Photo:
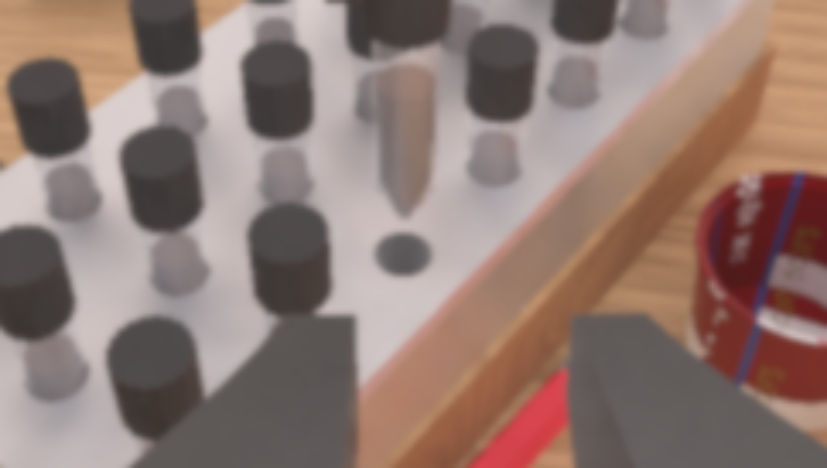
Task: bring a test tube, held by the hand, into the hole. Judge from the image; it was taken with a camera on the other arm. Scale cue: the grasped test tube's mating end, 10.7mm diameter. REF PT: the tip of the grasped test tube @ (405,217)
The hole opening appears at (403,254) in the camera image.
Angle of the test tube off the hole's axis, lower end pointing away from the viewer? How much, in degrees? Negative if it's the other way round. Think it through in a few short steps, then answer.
If it were straight, the test tube would be seen about 43° from end-on
It's seen about 43° from end-on
Its rear end leans 43 - 43 = 0°
Answer: 0
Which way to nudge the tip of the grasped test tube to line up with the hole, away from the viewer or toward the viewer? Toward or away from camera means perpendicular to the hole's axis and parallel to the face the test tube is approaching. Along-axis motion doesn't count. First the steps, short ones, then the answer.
Lower end at (405,217), hole at (403,254)
Gap along the axis ≈ 17.2 mm
Pushed straight in, it lands at (404,280)
Its miss has a component of 26.0 px toward the viewer
Scale that way ≈ 4.02 px/mm
Offset = 26.0 / 4.02 = 6.5 mm
Answer: away
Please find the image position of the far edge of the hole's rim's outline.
(403,232)
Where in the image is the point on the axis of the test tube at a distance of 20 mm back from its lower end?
(405,134)
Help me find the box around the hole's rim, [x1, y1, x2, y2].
[373, 232, 432, 277]
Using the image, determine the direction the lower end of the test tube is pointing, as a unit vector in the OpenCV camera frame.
[0.02, 0.72, 0.70]
